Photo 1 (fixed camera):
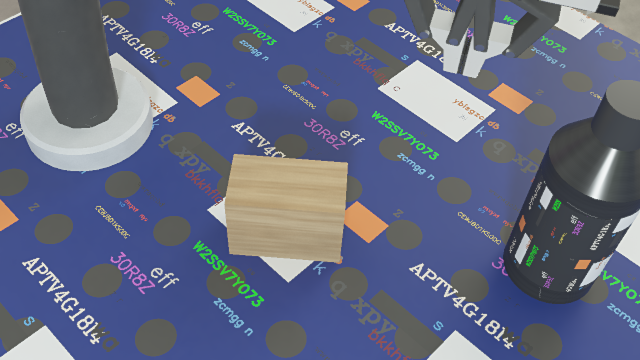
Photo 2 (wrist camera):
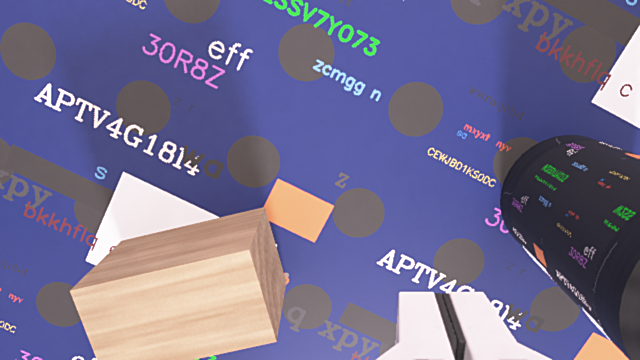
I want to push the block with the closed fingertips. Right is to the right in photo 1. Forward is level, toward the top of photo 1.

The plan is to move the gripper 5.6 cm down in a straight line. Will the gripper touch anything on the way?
No.
